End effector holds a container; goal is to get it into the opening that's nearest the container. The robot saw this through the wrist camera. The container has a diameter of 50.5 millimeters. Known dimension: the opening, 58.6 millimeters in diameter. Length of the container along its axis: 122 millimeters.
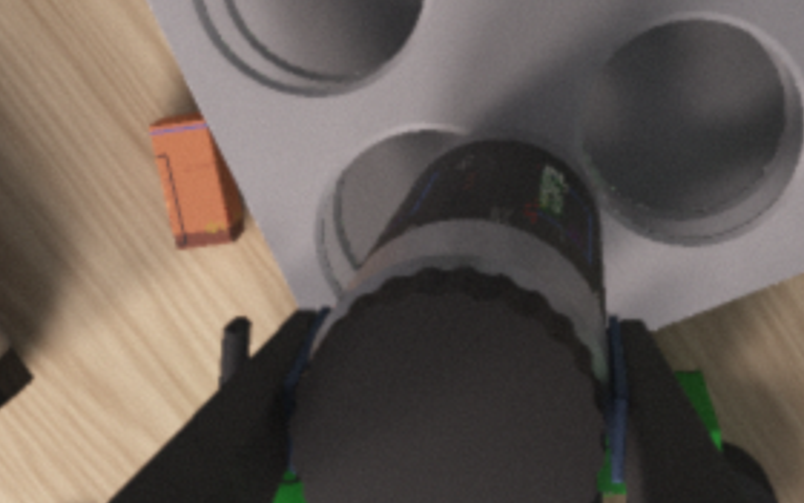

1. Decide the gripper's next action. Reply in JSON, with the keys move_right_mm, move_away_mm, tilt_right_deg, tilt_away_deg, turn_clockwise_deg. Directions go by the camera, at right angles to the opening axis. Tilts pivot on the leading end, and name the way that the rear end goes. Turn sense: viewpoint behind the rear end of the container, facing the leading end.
{"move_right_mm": -17.5, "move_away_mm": 10.9, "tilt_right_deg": 2, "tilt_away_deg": 0, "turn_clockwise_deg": 0}
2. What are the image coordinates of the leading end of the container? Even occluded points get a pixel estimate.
(504, 220)
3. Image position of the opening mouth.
(431, 237)
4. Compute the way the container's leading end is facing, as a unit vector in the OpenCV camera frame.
[0.04, -0.20, 0.98]
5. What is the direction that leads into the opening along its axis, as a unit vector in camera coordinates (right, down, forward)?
[0.02, -0.22, 0.98]
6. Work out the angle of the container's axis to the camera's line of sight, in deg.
16.3 degrees
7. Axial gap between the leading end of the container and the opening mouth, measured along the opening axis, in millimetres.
3.3 mm
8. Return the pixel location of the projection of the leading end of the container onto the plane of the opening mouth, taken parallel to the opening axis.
(504, 216)
